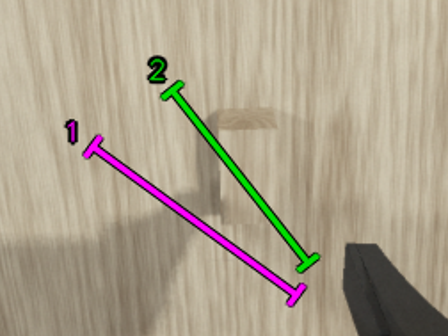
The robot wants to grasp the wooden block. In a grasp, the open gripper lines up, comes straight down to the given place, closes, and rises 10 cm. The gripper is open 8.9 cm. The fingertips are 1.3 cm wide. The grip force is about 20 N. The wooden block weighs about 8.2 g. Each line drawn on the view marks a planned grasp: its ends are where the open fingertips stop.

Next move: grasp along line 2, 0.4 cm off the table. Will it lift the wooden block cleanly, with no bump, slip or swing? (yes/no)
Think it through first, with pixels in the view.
Open fingertips: (172, 90) and (308, 263)
Way in: clear.
The fingers overlap it by 1.4 cm from their tips.
Width at the pads: 3.5 cm
Once gripped, the pads press on it about 10° from head-on.
Weight: about 8.2 g
Center of mass: (247, 165), 0.6 cm horizontally from the middle of where it's gripped
The pads can hold that.
Answer: yes
